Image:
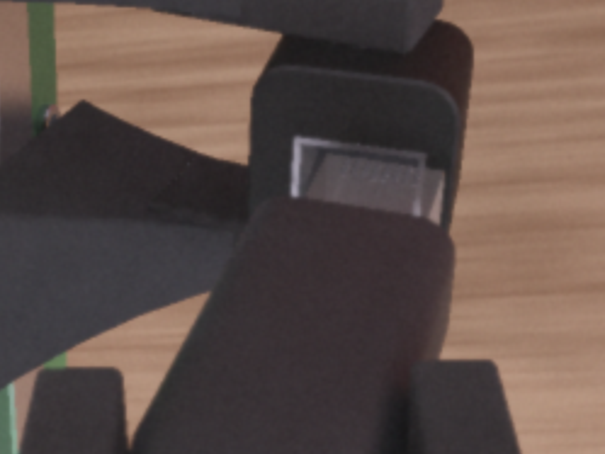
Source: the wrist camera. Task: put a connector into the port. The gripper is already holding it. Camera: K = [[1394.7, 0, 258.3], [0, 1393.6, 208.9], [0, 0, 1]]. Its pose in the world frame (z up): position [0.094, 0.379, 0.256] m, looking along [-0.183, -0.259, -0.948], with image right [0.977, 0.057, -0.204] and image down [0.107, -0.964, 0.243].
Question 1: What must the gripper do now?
Tilt the connector's tail end 2.7° to the right and 3.5° nearer to the camera, pivoting on its tip. Shift the connector 2.8 mm to the left and 1.1 mm further from the camera. Then slide it straight in.

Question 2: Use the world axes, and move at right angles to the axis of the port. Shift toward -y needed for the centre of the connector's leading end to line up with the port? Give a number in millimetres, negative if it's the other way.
0.4

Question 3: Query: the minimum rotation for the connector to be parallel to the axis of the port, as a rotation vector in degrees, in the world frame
[-3, 3, 1]

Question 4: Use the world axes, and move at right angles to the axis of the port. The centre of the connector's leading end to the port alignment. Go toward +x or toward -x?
-x

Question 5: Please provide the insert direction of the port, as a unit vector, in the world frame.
[0.00, 0.24, -0.97]

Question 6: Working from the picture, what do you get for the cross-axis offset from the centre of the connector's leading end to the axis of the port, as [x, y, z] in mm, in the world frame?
[-3.0, -0.4, -0.1]

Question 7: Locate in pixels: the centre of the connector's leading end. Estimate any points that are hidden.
(383, 190)

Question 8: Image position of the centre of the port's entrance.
(357, 181)

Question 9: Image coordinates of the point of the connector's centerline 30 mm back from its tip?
(311, 370)

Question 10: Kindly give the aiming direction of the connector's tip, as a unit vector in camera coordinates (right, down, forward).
[0.27, -0.50, 0.82]

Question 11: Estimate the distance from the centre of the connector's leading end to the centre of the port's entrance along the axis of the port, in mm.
2.1 mm

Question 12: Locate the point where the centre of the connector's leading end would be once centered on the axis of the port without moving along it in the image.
(353, 191)

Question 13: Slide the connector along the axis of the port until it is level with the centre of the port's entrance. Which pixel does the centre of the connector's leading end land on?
(386, 180)

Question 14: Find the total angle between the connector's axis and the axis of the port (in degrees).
4.4°
